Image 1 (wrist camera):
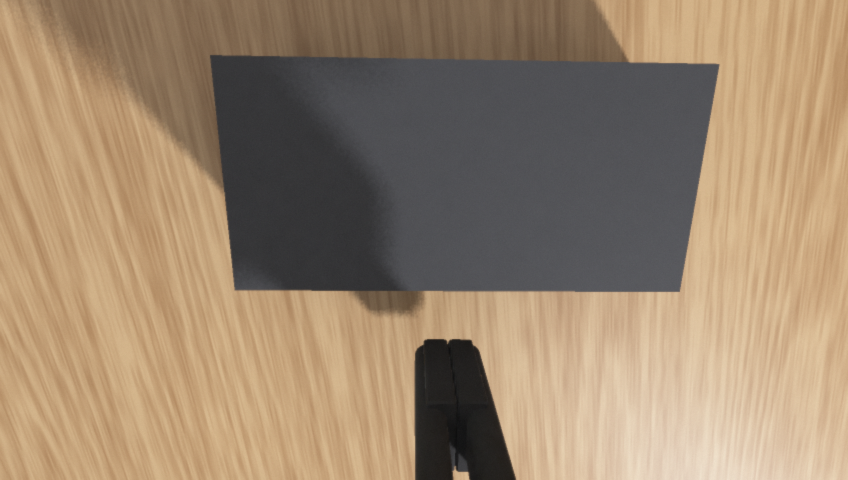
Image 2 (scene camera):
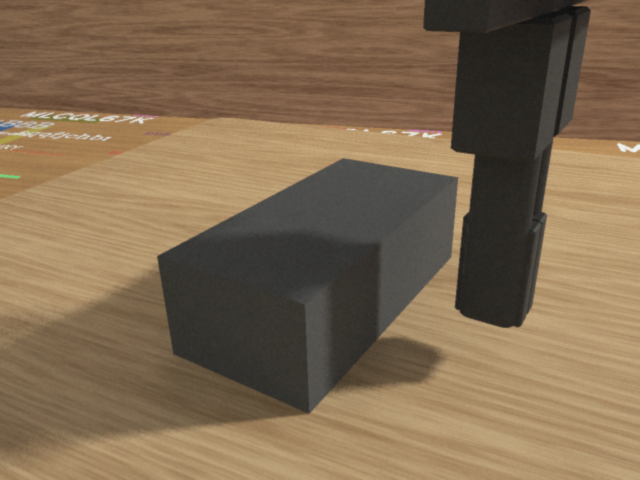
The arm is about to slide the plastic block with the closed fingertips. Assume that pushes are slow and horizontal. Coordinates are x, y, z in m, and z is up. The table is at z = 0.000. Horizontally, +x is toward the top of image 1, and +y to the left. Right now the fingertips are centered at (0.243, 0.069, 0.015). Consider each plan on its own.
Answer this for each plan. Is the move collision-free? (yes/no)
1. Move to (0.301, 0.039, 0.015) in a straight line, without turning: no
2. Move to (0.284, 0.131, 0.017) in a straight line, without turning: no
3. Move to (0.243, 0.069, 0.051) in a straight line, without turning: yes
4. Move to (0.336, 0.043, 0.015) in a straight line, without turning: no
